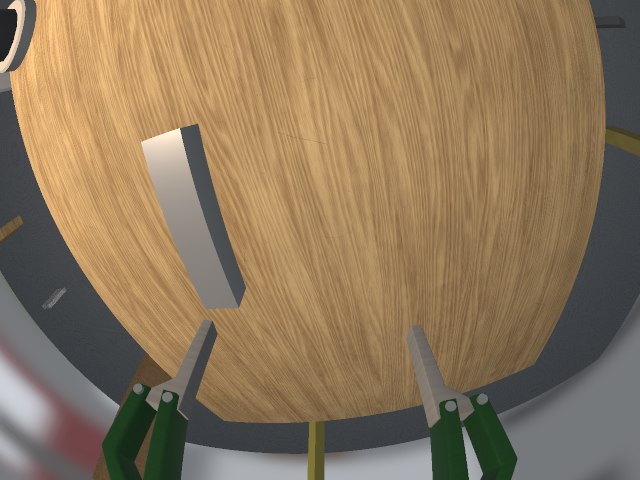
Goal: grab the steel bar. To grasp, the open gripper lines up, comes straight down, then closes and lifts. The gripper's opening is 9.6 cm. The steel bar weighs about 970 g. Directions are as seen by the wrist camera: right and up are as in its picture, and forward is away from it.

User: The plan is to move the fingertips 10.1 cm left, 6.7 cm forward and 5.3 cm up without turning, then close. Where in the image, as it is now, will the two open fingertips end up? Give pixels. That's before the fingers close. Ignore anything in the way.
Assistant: [140, 229] and [241, 230]

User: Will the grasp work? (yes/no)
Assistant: yes

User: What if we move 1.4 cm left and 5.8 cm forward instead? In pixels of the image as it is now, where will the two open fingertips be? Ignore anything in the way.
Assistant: [227, 300] and [362, 305]

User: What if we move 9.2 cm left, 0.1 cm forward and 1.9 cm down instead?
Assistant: [100, 335] and [227, 363]
